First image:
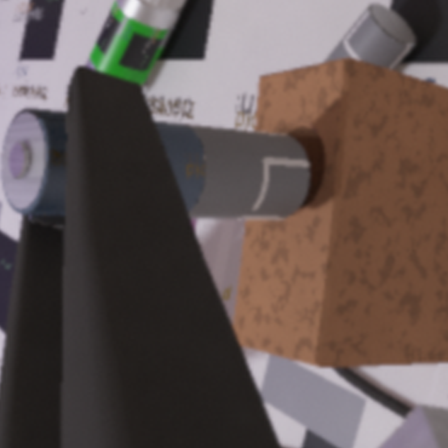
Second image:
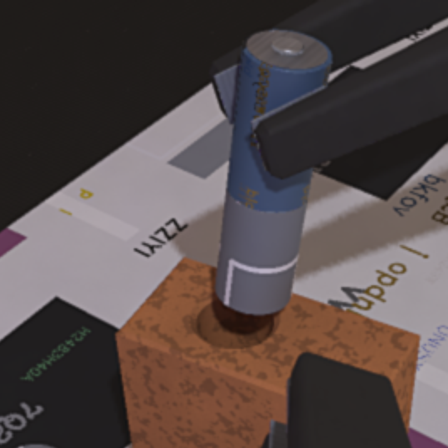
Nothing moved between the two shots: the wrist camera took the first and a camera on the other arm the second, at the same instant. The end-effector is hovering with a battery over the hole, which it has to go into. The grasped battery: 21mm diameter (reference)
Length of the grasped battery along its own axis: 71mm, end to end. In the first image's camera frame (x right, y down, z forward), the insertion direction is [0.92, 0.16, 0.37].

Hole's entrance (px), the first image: (292, 167)
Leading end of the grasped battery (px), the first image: (279, 176)
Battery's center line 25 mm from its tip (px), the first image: (201, 172)
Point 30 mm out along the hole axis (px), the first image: (195, 150)
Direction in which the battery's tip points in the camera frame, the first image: [0.87, 0.08, 0.48]
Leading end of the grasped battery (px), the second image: (253, 291)
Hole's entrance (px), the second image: (235, 317)
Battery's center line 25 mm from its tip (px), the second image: (264, 214)
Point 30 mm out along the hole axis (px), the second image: (231, 230)
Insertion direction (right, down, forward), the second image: [-0.01, 0.69, 0.73]
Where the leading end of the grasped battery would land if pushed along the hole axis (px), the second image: (253, 312)
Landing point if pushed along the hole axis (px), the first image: (302, 180)
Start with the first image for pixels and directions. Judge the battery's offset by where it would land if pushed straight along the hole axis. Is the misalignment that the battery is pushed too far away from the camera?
No
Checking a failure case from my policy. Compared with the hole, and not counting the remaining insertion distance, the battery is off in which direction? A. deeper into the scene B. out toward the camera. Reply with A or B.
B
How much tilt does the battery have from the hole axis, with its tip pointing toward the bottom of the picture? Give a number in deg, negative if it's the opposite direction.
-4
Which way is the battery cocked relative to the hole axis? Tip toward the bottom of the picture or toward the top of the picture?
Up
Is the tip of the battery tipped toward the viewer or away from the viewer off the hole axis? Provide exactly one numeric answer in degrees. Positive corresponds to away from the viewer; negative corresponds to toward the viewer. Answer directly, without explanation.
7
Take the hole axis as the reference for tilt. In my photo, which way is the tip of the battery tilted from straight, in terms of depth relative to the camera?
Away from the camera
